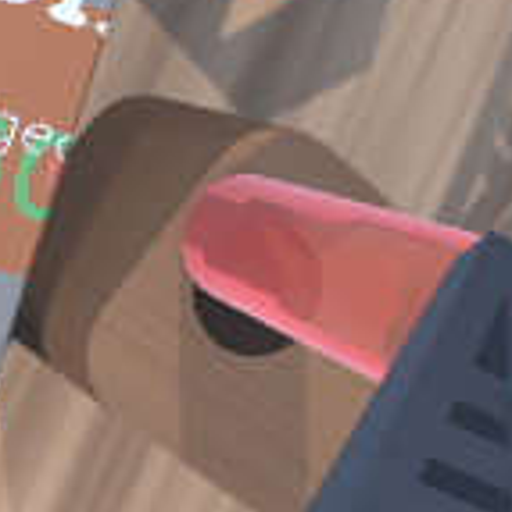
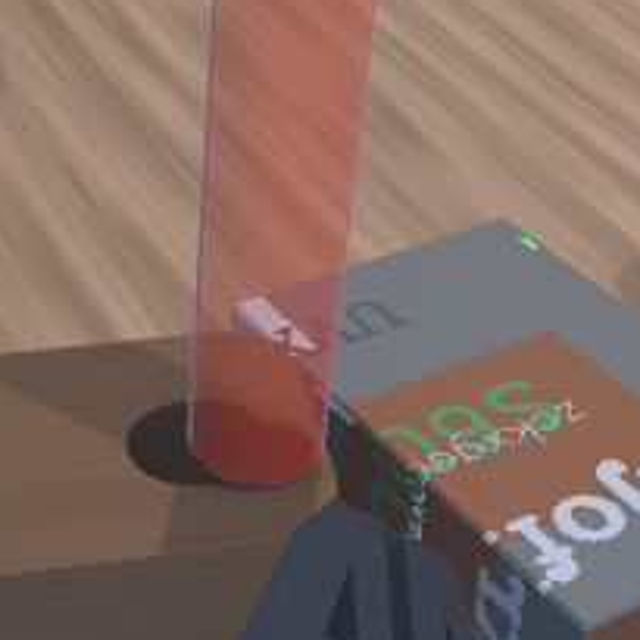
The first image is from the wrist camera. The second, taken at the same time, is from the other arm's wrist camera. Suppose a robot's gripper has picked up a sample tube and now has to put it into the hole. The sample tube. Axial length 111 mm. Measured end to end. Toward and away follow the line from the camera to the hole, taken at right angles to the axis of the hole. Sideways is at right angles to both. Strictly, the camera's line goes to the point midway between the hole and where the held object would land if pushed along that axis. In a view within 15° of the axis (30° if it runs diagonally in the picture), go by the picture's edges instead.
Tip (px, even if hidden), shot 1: x=243, y=238
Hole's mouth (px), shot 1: x=259, y=289
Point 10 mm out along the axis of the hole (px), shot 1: x=290, y=304
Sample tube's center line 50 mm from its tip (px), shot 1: x=391, y=296
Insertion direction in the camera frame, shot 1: [-0.53, -0.21, 0.82]
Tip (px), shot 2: x=255, y=448
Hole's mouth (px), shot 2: x=198, y=441
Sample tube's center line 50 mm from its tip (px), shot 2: x=289, y=46
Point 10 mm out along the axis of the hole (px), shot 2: x=195, y=373
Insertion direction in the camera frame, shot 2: [-0.01, 0.75, 0.66]
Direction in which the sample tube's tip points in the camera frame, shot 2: [-0.10, 0.77, 0.63]
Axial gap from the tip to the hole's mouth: 0.0008 m
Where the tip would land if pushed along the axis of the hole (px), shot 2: x=255, y=453
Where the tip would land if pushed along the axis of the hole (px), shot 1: x=240, y=237

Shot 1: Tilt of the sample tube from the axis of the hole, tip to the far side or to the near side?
Far side

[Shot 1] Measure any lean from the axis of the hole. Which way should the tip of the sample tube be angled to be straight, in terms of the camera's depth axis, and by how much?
Toward the camera, 5°

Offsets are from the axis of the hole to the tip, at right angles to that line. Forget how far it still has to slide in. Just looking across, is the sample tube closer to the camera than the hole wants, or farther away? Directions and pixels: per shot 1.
closer

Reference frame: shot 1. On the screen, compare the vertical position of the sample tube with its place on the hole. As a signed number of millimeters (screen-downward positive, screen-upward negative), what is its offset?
-5.2 mm

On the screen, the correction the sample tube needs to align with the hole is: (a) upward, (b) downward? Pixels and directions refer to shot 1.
(b) downward
